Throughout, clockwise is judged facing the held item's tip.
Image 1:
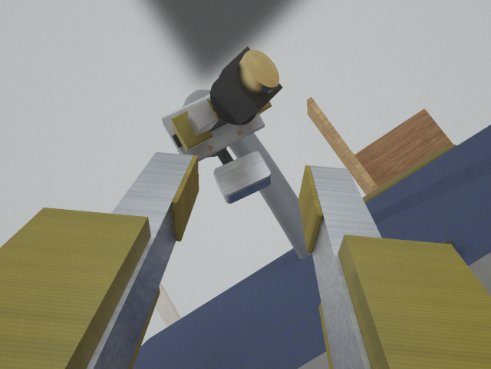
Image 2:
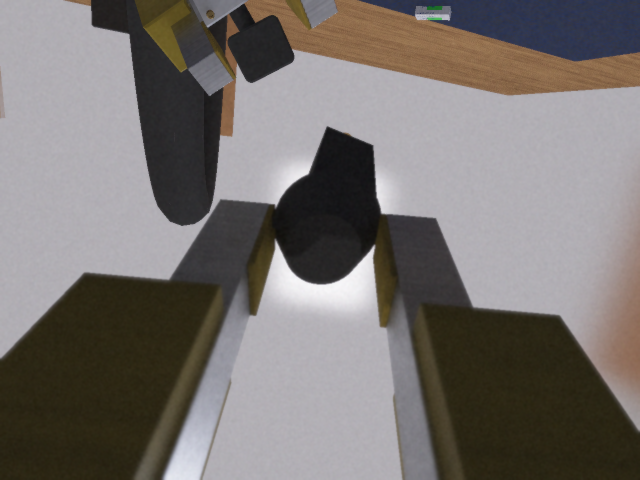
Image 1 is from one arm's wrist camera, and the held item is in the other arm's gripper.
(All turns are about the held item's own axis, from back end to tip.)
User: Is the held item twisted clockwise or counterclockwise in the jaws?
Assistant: Counterclockwise
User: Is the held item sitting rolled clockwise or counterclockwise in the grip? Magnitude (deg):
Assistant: Counterclockwise, 17°
